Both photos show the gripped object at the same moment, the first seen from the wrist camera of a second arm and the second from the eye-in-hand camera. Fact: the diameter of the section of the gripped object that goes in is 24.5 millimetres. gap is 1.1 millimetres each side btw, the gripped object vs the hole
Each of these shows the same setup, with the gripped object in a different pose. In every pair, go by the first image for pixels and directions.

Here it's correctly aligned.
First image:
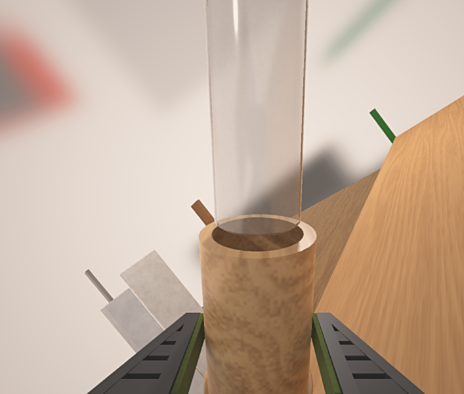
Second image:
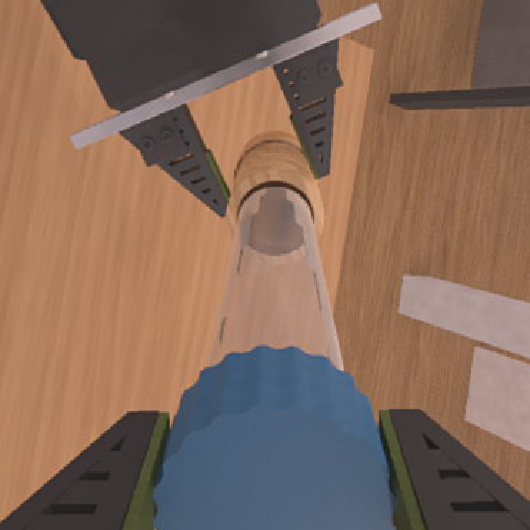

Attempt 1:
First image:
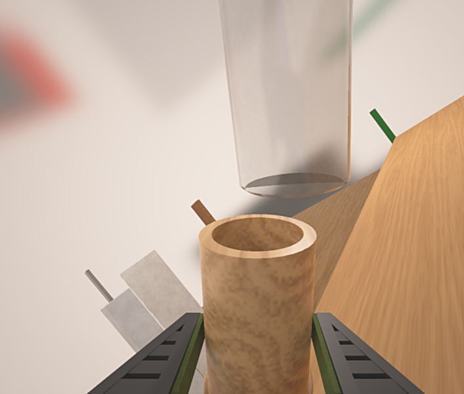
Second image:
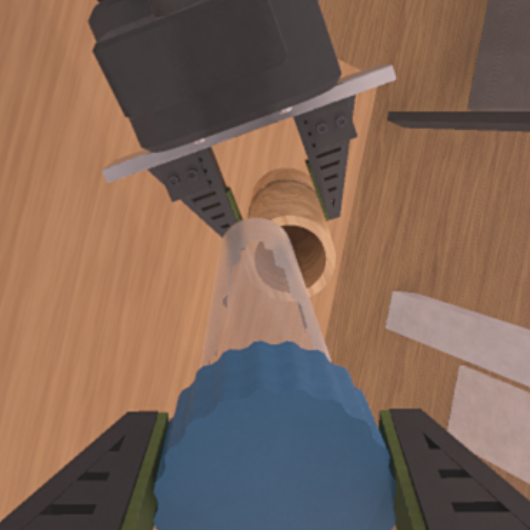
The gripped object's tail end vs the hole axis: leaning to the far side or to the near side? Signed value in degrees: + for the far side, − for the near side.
-4

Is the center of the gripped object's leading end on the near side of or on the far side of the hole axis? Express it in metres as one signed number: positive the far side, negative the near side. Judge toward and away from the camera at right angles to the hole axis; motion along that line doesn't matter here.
-0.0120
